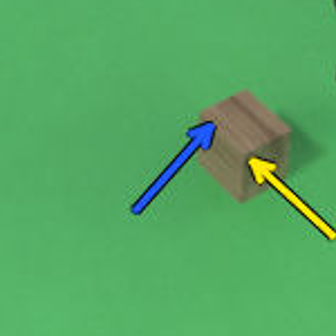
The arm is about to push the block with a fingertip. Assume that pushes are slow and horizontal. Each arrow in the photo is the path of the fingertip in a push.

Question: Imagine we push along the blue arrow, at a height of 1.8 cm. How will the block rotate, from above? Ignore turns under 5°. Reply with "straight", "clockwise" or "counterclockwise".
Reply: clockwise
